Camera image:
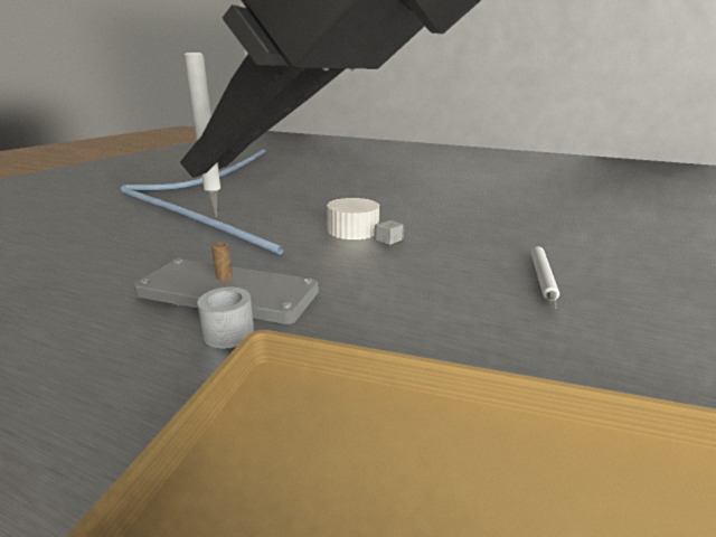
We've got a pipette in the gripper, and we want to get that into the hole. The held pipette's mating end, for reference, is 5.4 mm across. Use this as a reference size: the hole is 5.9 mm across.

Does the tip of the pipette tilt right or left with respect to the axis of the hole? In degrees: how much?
0°
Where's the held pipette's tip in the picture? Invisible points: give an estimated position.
(216, 216)
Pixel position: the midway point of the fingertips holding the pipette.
(205, 163)
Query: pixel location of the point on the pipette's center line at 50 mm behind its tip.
(203, 121)
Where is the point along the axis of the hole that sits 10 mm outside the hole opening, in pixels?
(217, 228)
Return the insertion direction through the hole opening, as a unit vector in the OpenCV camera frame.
[-0.01, 0.90, 0.43]
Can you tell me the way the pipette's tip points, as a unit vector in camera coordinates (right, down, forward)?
[-0.01, 0.90, 0.43]
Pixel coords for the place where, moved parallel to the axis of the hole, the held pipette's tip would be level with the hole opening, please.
(220, 244)
